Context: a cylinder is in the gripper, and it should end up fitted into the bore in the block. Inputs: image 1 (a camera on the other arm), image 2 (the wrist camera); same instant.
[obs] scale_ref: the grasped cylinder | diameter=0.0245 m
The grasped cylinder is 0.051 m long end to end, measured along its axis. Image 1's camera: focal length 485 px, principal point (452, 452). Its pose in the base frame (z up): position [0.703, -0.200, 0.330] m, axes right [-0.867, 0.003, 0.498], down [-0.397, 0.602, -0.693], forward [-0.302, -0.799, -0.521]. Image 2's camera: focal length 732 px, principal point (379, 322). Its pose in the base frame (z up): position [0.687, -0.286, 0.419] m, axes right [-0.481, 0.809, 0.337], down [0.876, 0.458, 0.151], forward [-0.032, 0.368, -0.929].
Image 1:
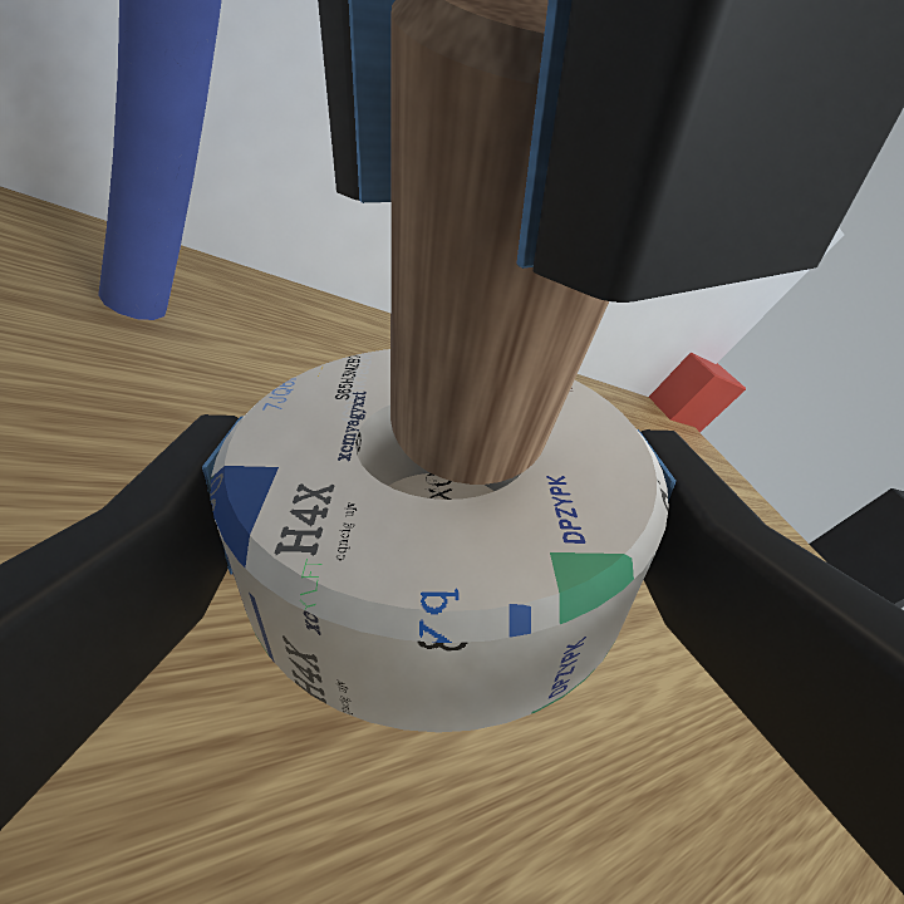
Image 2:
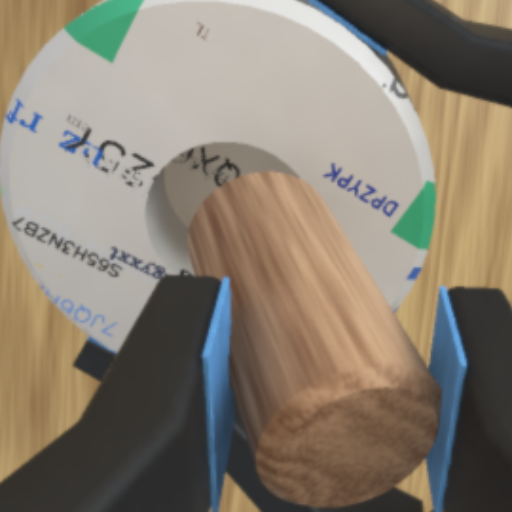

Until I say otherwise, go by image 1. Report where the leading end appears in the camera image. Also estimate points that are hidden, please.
(468, 424)

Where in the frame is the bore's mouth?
(443, 440)

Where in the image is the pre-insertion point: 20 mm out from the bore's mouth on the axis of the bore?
(449, 329)

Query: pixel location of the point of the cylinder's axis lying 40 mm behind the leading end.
(526, 152)

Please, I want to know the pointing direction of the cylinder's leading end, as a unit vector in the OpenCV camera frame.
[-0.10, 0.57, 0.81]

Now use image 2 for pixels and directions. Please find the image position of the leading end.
(258, 232)

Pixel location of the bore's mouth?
(232, 224)

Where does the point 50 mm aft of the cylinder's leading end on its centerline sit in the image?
(357, 446)

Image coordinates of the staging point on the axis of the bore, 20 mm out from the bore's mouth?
(220, 278)

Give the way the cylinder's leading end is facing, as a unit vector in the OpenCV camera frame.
[-0.36, -0.61, 0.71]

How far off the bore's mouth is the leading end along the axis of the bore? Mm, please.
5.8 mm

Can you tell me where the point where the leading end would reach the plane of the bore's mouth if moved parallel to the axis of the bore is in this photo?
(260, 218)

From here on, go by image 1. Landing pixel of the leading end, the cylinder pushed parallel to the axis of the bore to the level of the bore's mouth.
(466, 453)

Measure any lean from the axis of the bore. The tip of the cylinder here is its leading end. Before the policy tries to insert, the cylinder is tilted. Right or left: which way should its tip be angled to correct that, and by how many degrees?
Right, 4 degrees

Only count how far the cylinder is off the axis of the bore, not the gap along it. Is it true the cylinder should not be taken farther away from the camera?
No

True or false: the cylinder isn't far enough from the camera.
True

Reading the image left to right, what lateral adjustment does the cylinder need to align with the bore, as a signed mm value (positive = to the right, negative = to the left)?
-3.9 mm

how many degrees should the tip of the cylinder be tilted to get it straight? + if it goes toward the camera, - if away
+18°

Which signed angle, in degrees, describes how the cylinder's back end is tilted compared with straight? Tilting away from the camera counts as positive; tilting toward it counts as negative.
-18°
